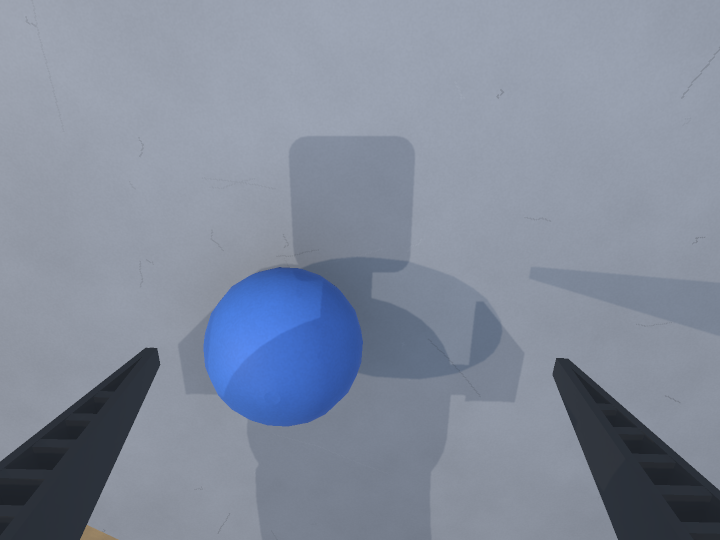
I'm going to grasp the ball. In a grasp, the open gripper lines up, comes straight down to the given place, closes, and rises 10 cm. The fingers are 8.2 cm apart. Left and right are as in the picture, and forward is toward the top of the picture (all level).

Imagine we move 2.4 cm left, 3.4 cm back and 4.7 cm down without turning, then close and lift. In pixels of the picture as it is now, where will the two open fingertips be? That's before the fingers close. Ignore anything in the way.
[154, 353] and [413, 360]

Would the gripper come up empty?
No

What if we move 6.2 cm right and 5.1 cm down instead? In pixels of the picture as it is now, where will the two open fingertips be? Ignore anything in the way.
[431, 252] and [710, 259]
